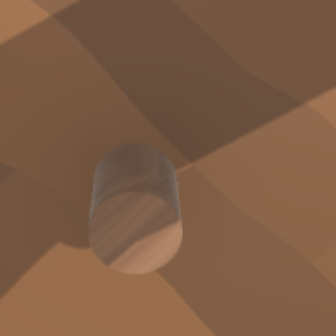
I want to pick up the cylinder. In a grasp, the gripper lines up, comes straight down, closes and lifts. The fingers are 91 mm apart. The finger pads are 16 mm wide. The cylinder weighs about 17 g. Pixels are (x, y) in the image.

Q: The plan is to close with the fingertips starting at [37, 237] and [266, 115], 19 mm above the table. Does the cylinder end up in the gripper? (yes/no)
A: yes
